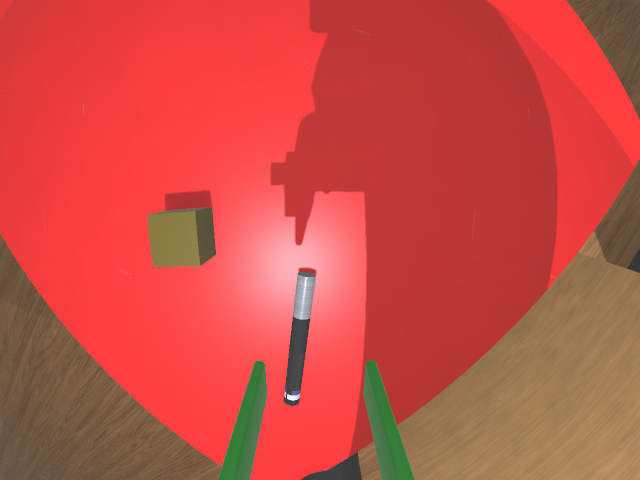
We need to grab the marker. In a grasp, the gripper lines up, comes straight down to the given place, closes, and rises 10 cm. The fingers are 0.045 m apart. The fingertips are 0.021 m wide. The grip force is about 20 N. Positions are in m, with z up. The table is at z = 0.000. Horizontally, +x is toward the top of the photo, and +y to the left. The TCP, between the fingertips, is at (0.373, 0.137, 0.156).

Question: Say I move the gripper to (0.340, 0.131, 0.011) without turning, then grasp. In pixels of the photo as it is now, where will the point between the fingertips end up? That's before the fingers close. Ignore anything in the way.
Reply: (322, 319)

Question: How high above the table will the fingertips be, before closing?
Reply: 0.011 m

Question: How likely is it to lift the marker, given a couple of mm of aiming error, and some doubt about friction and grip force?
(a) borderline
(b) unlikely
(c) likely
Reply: b
